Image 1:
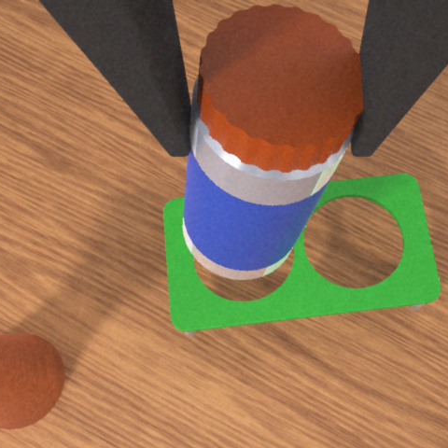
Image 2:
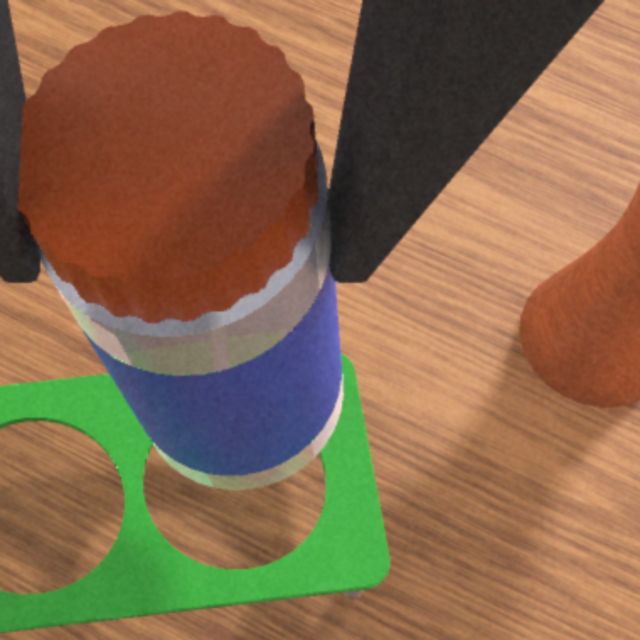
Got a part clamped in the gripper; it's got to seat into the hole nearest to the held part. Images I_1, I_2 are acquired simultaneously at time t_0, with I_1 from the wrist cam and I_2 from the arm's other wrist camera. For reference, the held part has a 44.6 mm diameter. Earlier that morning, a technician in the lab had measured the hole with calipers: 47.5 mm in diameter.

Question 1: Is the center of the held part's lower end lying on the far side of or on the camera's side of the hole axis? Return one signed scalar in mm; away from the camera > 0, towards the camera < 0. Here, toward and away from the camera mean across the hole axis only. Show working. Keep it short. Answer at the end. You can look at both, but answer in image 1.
Image 1: bottom at (239, 228), hole at (243, 252)
Image 2: bottom at (241, 395), hole at (234, 480)
Let g be the gap along the axis, d the offset away from image 1's camera, and s the offset to the right in image 1
s ≈ -0.5 mm
In image 1 it looks 9.7 mm out along the axis: 0.35 g + 0.94 d = 9.7
In image 2 it looks 18.6 mm out along the axis: 0.33 g - 0.91 d - 0.26 s = 18.6
Solving: g = 41.7 mm, d = -5.2 mm
Final answer: -5.2

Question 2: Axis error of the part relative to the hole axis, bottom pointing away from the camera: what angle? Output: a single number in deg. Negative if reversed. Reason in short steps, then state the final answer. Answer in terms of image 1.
Bottom at (239, 228)
50 mm back along its center line: (258, 164)
If it were straight, that would be at (231, 167)
The difference has a component of 1.1 px away from the camera
At about 2.83 px/mm, that's 1.1 / 2.83 = 0.4 mm
Its rear end leans asin(0.4 / 50) = 0° that way
Final answer: 0

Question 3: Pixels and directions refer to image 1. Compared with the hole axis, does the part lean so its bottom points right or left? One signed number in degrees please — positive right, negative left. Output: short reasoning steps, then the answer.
Bottom at (239, 228)
50 mm back along its center line: (258, 164)
If it were straight, that would be at (231, 167)
The difference has a component of 27.6 px right
At about 3.17 px/mm, that's 27.6 / 3.17 = 8.7 mm
Its rear end leans asin(8.7 / 50) = 10° that way, so its bottom points left
Final answer: -10
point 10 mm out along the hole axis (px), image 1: (242, 245)
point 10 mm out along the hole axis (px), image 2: (236, 467)
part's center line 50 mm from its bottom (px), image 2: (207, 291)
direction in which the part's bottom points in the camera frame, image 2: [0.17, 0.27, 0.95]
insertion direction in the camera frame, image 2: [0.00, 0.30, 0.95]
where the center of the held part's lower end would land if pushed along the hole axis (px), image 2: (233, 460)
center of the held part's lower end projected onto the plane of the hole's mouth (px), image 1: (243, 263)
